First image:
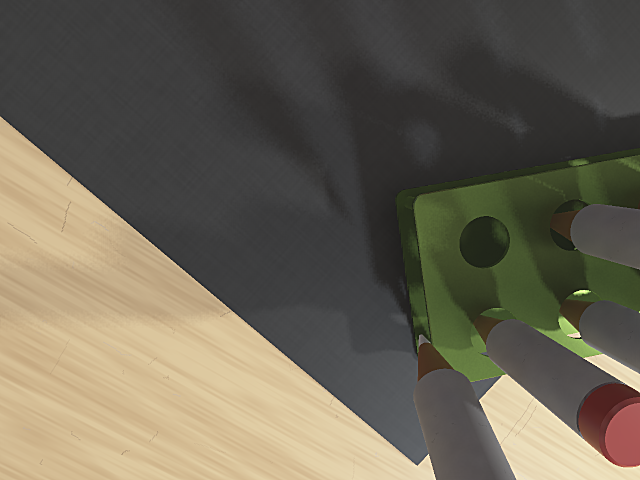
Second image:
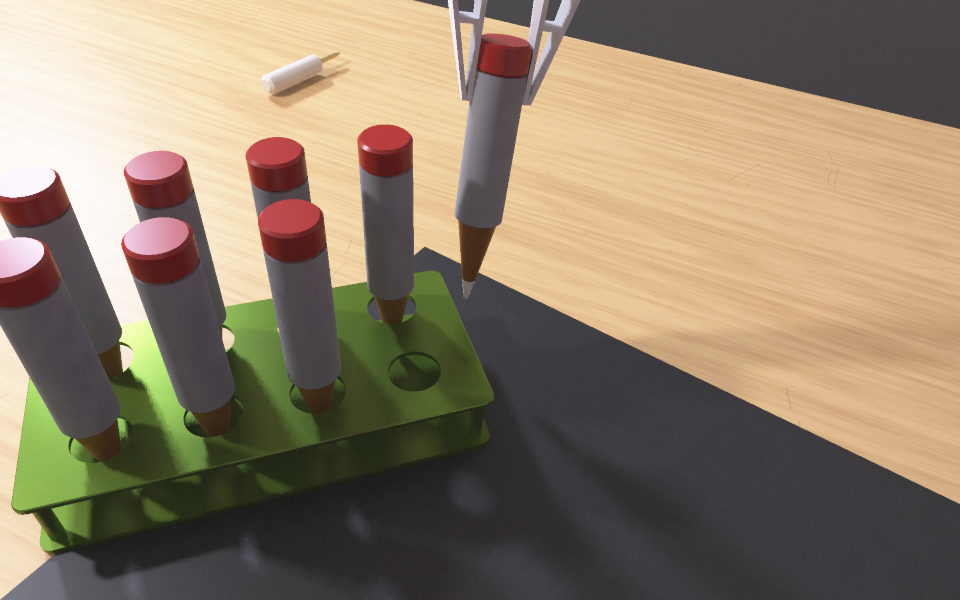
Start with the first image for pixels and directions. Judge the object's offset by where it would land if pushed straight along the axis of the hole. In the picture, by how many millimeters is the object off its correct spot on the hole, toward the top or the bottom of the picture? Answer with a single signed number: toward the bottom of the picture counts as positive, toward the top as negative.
+35.0 mm

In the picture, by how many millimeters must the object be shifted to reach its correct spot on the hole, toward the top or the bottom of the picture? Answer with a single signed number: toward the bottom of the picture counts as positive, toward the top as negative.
-35.0 mm

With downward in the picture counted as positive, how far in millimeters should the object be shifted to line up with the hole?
-35.0 mm

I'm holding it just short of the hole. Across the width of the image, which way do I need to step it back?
To the right.

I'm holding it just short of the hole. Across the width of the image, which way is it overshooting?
To the left.

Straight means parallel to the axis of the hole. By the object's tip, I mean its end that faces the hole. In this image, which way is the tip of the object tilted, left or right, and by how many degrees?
Right, 7 degrees

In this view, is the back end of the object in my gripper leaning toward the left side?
Yes

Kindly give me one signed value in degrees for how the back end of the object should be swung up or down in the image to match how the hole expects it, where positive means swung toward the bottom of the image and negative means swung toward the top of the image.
-10°
